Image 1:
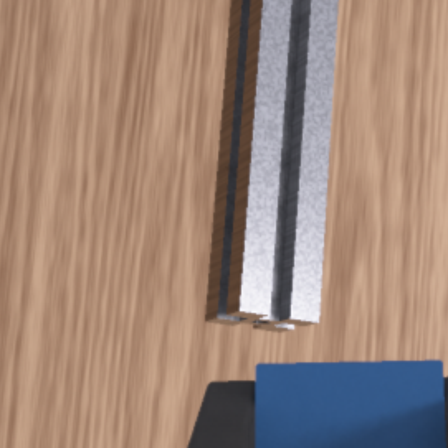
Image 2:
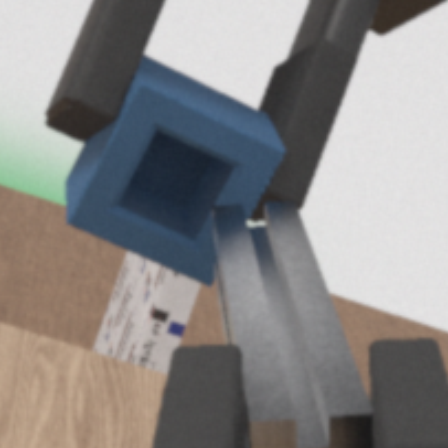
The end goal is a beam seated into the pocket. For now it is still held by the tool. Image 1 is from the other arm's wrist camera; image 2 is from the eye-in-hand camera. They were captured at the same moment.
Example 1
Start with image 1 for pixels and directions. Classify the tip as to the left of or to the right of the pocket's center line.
Left
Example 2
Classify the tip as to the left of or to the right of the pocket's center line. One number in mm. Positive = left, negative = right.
15.3
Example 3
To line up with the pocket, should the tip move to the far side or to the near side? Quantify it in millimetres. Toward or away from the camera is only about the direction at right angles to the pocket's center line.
1.1 mm to the near side
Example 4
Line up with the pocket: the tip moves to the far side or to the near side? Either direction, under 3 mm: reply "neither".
neither
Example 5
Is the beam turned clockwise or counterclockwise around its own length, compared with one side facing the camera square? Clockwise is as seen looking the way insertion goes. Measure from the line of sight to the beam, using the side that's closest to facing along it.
Counterclockwise
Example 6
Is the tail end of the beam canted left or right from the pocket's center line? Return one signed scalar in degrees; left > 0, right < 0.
-4
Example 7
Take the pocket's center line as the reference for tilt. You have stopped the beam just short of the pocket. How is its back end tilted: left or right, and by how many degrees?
Right, 4°
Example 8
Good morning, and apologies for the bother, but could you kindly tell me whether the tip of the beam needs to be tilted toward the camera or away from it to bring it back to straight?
Toward
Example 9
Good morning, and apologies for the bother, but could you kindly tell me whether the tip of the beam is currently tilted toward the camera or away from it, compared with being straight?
Away
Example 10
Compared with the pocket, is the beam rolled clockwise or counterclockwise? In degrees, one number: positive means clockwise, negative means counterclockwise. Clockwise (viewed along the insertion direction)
-30
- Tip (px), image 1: (261, 322)
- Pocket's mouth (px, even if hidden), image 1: (349, 375)
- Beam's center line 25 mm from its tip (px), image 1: (270, 185)
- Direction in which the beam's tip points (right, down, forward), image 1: [-0.05, 0.98, -0.19]
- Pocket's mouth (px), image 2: (176, 188)
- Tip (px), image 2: (255, 243)
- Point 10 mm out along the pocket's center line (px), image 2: (181, 206)
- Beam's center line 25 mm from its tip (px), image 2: (267, 289)
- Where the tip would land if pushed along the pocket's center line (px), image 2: (248, 224)
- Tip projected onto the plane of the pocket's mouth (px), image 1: (261, 377)
